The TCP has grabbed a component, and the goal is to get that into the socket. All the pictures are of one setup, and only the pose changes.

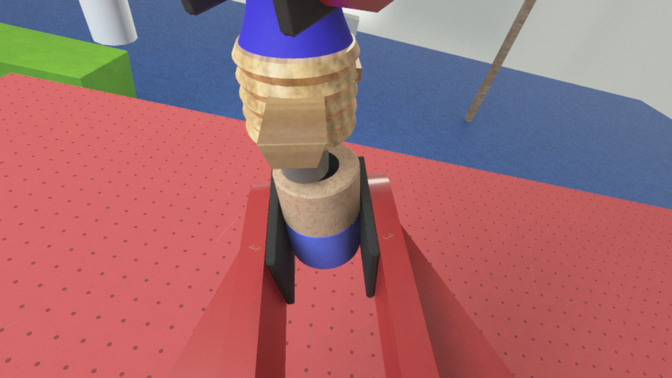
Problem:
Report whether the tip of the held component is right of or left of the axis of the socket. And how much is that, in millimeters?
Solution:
Left, 2.1 mm
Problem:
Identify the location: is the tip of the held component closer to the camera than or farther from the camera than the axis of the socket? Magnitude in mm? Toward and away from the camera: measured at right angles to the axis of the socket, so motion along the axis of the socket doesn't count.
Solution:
Closer, 1.9 mm
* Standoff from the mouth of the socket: 1.1 mm

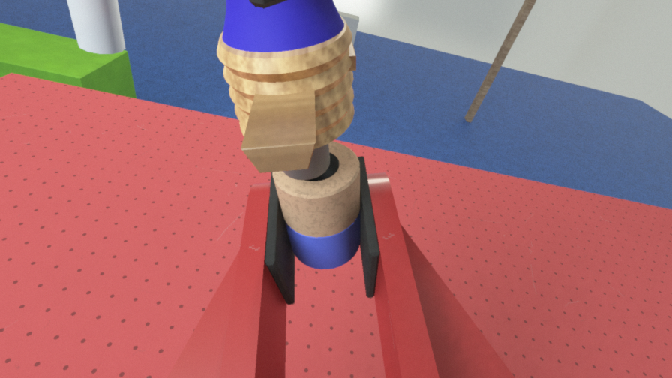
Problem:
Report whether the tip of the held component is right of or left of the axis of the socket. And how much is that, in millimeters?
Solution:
Left, 1.8 mm
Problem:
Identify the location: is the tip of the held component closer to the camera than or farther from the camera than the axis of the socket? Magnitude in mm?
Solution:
Closer, 2.9 mm
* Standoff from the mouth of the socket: 3.0 mm

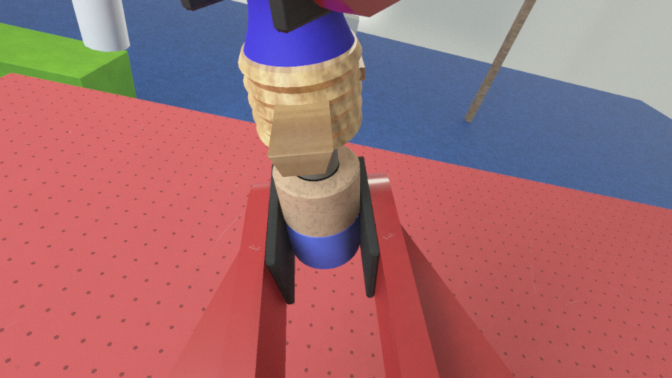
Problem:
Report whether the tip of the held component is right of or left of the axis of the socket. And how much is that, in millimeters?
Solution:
0.0 mm
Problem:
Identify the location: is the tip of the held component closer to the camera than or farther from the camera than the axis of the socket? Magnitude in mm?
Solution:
0.0 mm
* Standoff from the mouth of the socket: 0.2 mm

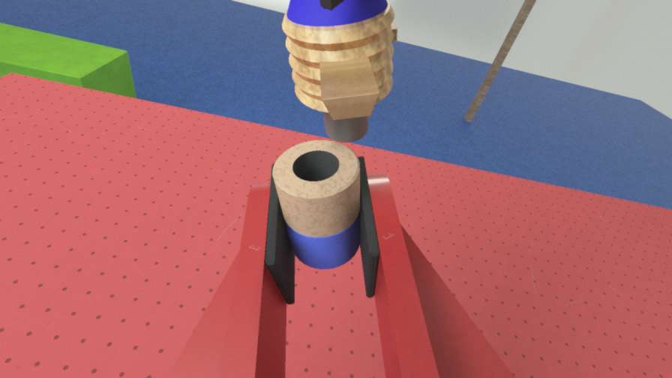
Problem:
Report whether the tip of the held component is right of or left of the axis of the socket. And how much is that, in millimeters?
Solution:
Right, 6.8 mm
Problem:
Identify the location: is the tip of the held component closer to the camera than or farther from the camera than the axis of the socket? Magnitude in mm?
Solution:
Farther, 7.9 mm
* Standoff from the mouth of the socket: 1.9 mm

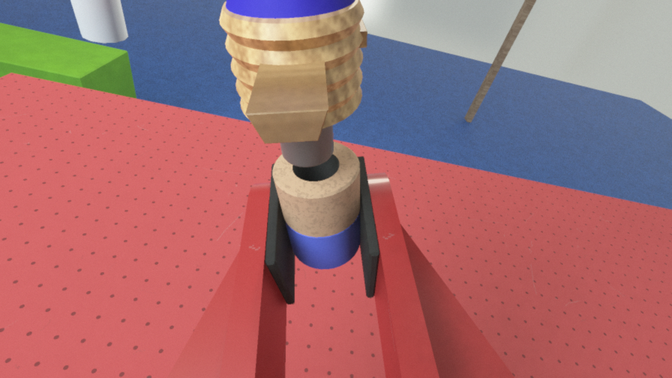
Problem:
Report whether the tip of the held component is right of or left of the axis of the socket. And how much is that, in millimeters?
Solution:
Left, 1.0 mm
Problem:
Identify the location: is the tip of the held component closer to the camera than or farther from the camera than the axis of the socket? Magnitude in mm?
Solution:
Closer, 3.6 mm
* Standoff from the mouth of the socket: 6.3 mm

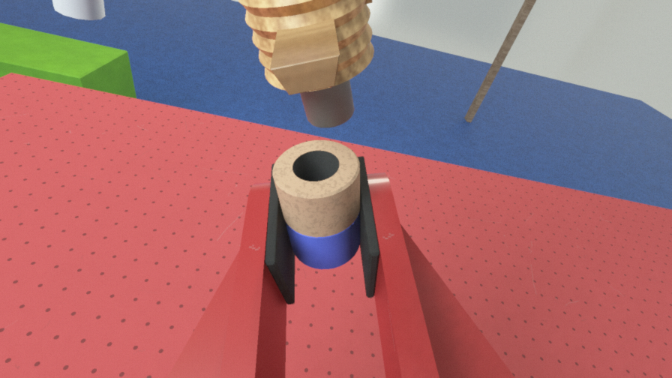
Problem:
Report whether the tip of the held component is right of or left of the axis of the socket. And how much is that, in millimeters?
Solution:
Right, 3.8 mm
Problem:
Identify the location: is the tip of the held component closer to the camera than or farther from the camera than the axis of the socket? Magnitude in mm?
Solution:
Farther, 4.1 mm
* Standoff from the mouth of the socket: 8.2 mm

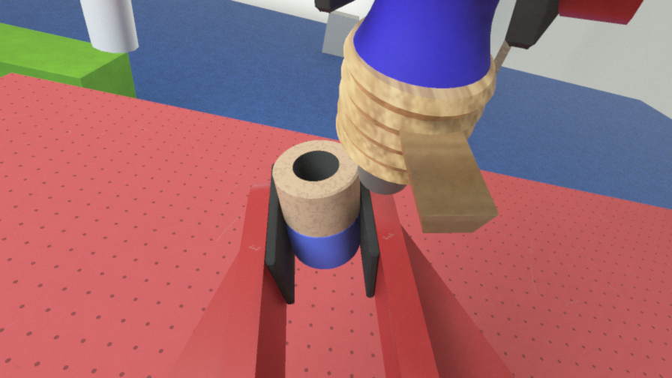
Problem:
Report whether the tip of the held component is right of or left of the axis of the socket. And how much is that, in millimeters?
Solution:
Right, 11.9 mm
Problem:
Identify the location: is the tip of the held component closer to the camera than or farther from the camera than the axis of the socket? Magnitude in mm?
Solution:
Closer, 6.5 mm
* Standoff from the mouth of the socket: 2.6 mm
